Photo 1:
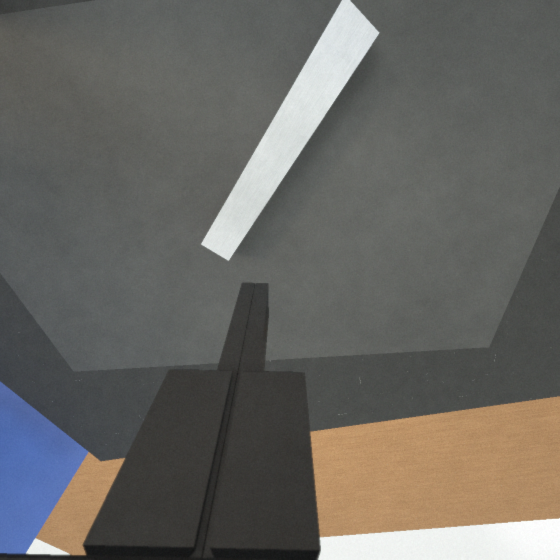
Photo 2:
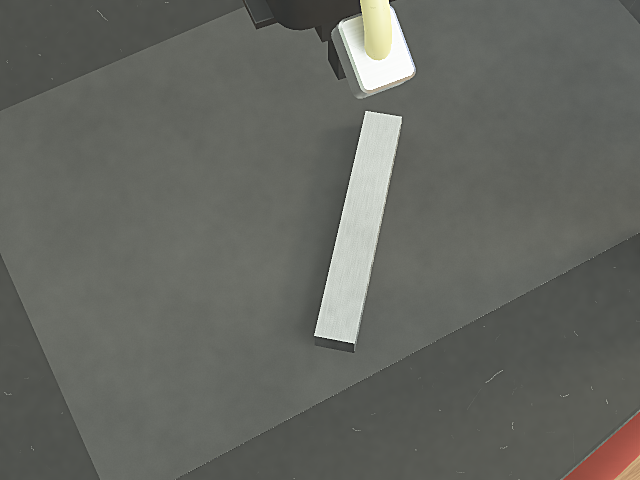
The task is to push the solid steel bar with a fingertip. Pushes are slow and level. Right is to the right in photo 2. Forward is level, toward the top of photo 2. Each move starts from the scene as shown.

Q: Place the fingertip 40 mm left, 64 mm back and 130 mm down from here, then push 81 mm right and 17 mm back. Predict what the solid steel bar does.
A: It slides, and turns counterclockwise by about 30° (seen from above).

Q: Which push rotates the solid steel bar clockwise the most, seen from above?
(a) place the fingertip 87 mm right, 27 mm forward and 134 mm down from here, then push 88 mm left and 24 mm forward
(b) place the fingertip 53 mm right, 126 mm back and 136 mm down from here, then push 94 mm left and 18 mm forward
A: (b)

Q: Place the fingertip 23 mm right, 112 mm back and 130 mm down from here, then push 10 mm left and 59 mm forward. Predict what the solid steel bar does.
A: It slides, and turns clockwise by about 15° (seen from above).

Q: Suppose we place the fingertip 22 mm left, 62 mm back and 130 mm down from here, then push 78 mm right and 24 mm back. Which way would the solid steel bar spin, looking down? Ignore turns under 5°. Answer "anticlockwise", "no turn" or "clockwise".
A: anticlockwise

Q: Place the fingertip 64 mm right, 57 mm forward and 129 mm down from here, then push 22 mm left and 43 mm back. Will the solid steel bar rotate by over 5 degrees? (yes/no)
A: no

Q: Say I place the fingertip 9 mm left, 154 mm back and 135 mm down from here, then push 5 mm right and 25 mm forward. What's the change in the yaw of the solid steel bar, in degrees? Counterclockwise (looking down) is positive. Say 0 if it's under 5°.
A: 0

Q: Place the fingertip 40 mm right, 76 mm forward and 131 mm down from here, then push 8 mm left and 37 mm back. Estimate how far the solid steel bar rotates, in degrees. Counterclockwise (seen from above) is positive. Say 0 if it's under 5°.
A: 0

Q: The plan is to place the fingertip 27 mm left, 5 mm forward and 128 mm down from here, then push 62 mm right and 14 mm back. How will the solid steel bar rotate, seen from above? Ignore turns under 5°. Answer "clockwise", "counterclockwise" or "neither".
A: clockwise

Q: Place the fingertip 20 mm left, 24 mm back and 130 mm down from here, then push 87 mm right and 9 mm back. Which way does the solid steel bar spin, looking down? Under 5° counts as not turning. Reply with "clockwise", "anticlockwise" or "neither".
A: clockwise

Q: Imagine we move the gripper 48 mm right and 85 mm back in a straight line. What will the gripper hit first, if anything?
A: Nothing
